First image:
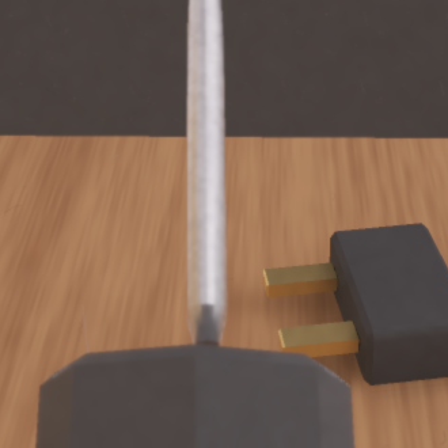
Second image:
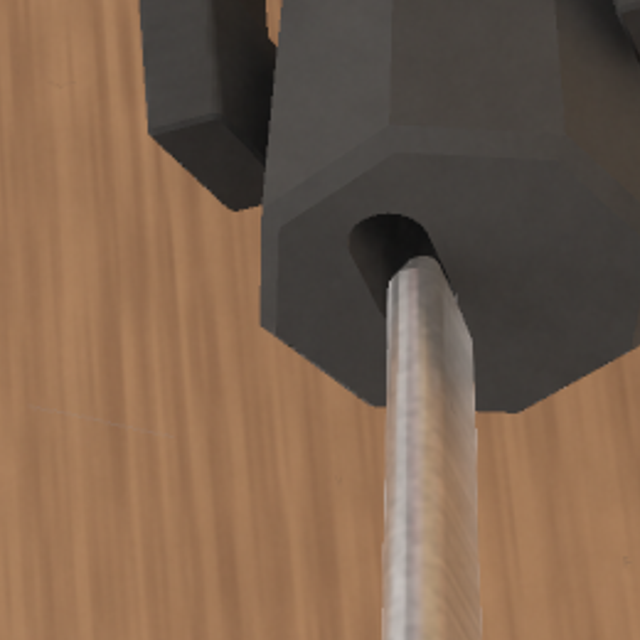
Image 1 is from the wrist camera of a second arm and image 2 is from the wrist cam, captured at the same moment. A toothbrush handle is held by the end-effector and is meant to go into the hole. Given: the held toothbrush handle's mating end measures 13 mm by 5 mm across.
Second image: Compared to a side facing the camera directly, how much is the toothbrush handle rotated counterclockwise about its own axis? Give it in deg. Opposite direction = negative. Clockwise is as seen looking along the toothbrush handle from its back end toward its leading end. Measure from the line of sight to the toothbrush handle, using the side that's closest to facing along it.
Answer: 18

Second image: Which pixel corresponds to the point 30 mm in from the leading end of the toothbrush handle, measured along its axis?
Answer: [432, 560]

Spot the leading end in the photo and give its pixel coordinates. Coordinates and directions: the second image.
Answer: [431, 285]

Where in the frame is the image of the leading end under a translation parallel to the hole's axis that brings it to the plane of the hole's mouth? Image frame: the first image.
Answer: [207, 367]

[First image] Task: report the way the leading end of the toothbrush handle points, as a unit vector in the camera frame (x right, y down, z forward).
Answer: [0.00, 0.89, -0.46]

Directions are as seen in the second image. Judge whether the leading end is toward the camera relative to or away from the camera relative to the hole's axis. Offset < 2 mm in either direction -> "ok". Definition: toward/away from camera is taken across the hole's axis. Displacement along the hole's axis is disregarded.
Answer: ok

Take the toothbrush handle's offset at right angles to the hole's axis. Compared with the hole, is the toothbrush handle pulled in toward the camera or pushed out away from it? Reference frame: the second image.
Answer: Pulled in

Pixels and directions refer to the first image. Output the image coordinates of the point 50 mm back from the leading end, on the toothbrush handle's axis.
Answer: [204, 7]

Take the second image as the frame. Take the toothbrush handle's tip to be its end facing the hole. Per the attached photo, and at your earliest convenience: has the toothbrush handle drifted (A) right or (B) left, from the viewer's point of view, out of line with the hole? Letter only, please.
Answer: A

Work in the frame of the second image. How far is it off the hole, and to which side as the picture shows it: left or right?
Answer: 2.6 mm to the right

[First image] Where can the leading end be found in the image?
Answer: [207, 347]

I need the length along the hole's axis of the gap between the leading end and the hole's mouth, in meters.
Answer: 0.0025 m

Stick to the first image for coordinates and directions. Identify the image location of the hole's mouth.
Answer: [228, 367]

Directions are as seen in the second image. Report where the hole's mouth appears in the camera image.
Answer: [403, 272]

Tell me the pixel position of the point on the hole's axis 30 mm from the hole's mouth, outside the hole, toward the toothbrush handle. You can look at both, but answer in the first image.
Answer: [225, 147]

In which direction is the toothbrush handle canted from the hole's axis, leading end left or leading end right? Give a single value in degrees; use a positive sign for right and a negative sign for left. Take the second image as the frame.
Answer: 0

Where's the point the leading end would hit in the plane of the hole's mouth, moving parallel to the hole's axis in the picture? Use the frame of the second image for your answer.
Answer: [431, 265]

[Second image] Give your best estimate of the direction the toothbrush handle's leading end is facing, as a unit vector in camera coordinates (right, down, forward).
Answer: [-0.02, -0.66, 0.76]
